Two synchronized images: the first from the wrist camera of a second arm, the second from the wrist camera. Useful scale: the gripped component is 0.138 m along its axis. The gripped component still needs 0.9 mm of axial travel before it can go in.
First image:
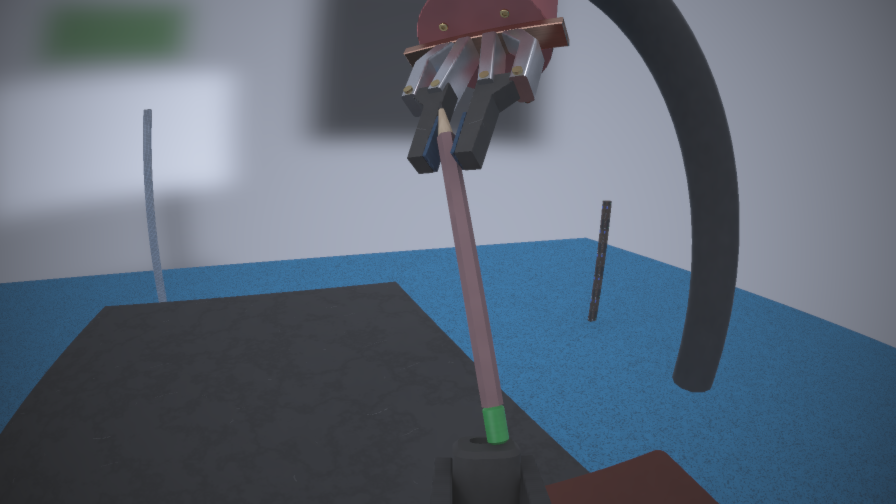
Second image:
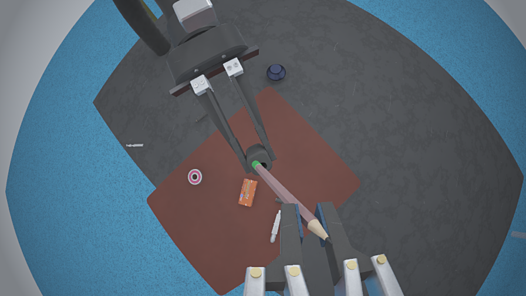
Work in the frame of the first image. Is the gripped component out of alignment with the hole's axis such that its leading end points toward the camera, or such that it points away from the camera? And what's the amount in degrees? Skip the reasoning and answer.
3° toward
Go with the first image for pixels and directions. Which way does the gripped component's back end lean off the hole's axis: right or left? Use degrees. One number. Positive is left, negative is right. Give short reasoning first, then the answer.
Leading end at (498, 442)
50 mm back along its center line: (475, 305)
If it were straight, that would be at (499, 303)
The difference has a component of 23.3 px left
At about 2.83 px/mm, that's 23.3 / 2.83 = 8.2 mm
Its back end leans asin(8.2 / 50) = 9° that way, so its leading end points right
Final answer: 9
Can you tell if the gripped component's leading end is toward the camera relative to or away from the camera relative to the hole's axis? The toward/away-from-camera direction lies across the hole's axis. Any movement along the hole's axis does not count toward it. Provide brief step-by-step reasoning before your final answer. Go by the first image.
The first image: leading end at (498, 442), hole at (480, 440)
The second image: leading end at (255, 164), hole at (263, 166)
Let g be the gap along the axis, d the offset away from the first image's camera, and s the offset to the right in the first image
s ≈ 6.5 mm
In the first image it looks -0.8 mm out along the axis: 0.96 g + 0.28 d - 0.01 s = -0.8
In the second image it looks -4.9 mm out along the axis: 0.32 g + 0.95 d + 0.02 s = -4.9
Solving: g = 0.9 mm, d = -5.6 mm
Final answer: Toward
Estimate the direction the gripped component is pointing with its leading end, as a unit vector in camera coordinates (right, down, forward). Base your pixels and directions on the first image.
[0.16, 0.95, -0.25]
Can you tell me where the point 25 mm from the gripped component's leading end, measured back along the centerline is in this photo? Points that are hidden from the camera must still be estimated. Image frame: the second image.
(262, 171)
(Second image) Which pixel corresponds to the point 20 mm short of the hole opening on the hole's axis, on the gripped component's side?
(265, 172)
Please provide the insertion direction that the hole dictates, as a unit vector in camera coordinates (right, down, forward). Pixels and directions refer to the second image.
[-0.11, -0.21, 0.97]
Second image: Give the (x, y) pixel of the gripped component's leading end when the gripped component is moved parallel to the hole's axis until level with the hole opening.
(255, 163)
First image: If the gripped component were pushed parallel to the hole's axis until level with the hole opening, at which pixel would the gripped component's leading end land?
(498, 444)
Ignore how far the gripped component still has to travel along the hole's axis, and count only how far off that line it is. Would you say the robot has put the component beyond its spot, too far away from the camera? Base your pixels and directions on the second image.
No
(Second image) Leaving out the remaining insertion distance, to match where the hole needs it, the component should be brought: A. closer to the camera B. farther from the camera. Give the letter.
B
